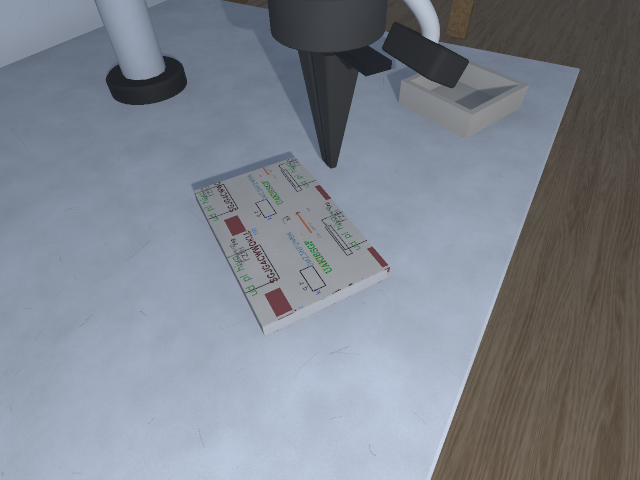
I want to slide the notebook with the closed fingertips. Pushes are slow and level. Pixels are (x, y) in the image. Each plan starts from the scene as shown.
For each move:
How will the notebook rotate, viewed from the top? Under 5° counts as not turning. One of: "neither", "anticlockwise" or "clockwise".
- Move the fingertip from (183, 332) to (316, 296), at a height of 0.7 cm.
anticlockwise
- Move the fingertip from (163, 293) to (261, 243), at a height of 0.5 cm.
neither
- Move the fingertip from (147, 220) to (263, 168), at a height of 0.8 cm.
clockwise
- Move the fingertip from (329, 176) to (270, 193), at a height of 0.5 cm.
anticlockwise
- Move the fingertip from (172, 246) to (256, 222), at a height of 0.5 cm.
clockwise
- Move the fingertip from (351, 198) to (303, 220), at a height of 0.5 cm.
neither
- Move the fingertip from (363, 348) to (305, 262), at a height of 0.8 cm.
neither
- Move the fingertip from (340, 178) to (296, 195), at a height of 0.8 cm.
anticlockwise
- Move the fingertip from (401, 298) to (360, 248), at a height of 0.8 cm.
anticlockwise
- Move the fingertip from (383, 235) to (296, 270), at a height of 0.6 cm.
clockwise
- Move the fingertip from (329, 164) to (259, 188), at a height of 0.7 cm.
anticlockwise
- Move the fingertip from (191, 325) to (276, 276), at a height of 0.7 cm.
anticlockwise
